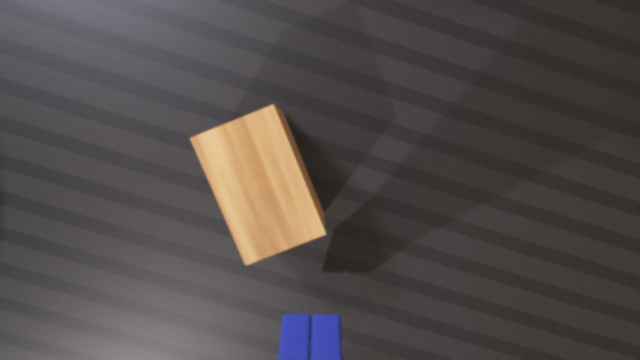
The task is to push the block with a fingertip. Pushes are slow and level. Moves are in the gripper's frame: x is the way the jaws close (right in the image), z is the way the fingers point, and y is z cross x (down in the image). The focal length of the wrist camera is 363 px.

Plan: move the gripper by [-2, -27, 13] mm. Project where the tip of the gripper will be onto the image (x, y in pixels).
[306, 218]

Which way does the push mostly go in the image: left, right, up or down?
up

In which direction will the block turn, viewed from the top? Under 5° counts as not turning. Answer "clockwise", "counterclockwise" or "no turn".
counterclockwise
